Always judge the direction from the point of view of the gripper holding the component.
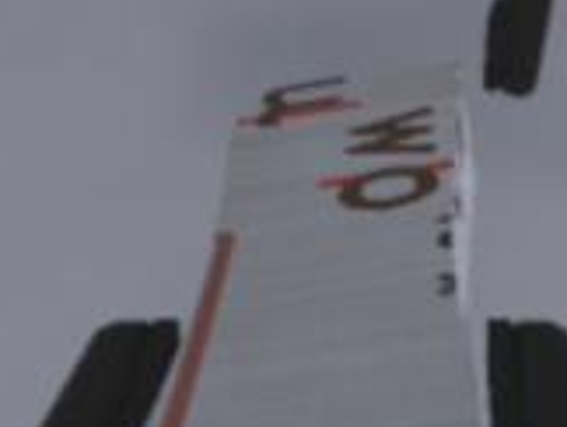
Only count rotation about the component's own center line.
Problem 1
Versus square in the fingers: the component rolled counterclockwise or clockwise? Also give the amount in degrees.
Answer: counterclockwise, 10°
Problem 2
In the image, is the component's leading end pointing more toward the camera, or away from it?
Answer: away
